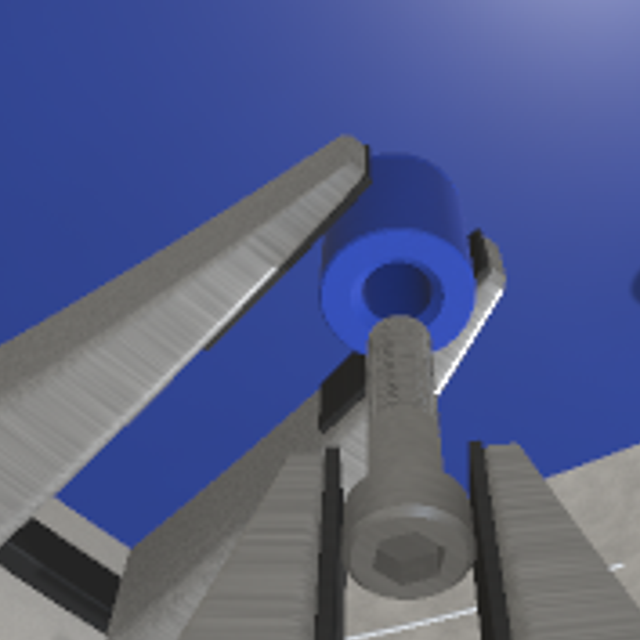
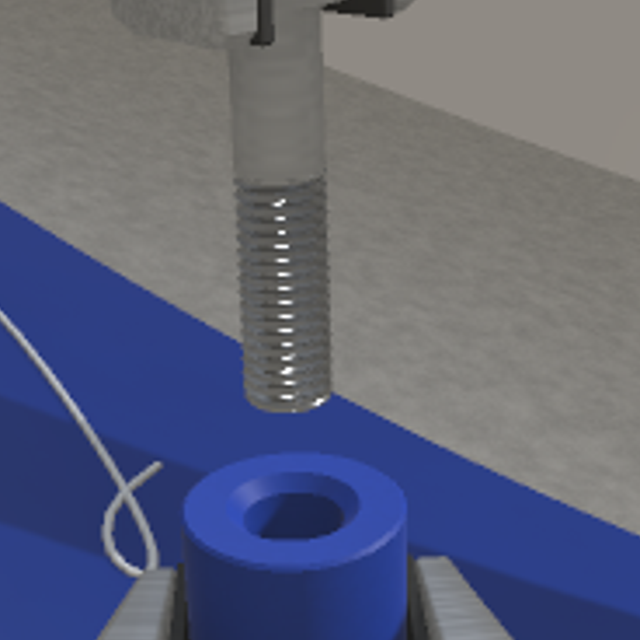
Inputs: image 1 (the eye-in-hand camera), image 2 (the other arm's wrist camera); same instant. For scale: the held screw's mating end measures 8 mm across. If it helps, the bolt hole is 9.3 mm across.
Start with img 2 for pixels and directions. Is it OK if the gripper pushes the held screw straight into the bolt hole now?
Yes. It's lined up and straight, so guide it straight in.
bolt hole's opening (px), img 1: [397, 297]
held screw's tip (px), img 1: [399, 341]
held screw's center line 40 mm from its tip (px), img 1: [408, 536]
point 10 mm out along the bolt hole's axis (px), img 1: [399, 333]
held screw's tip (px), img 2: [288, 394]
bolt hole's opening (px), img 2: [293, 505]
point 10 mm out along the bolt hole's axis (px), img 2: [289, 413]
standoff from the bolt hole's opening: 12.0 mm
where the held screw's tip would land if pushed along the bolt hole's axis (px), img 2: [293, 505]
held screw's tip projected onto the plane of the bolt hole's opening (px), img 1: [397, 297]
